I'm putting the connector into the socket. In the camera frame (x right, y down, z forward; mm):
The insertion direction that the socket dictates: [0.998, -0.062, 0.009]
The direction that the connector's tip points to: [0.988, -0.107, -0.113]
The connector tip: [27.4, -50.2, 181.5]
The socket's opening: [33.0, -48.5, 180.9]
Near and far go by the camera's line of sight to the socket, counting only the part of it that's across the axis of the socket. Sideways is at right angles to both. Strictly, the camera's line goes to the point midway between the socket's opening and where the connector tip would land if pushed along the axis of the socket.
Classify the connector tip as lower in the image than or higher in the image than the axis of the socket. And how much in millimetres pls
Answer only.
2 mm higher
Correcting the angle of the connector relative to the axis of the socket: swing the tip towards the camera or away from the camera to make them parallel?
Away
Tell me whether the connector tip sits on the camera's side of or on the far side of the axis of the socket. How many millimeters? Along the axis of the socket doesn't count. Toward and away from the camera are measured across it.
1 mm to the far side
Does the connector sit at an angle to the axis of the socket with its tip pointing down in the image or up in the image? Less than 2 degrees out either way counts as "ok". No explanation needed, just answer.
Up
